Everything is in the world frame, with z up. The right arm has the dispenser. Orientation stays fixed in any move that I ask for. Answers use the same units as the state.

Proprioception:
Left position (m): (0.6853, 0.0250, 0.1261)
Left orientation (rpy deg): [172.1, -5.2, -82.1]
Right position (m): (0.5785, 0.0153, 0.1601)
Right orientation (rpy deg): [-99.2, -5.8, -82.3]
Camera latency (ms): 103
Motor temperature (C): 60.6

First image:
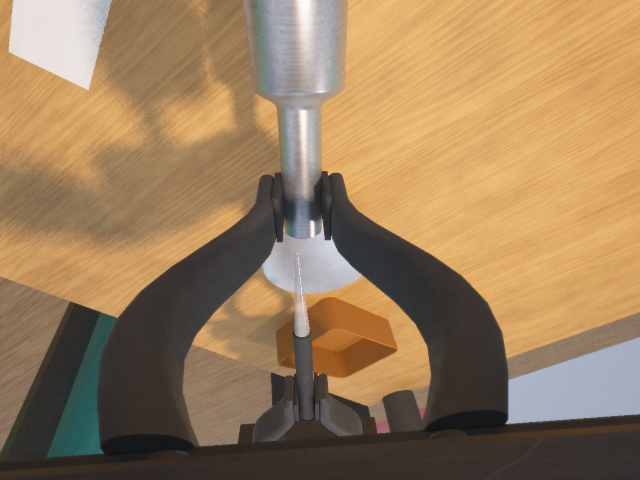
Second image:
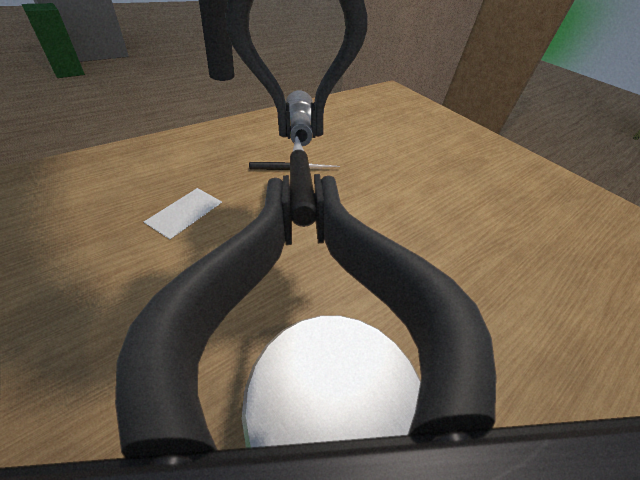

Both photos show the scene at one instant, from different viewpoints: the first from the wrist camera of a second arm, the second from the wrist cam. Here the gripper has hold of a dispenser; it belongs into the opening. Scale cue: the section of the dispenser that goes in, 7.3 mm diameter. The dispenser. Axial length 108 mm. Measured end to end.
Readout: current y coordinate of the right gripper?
0.0153

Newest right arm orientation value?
[-99.2, -5.8, -82.3]
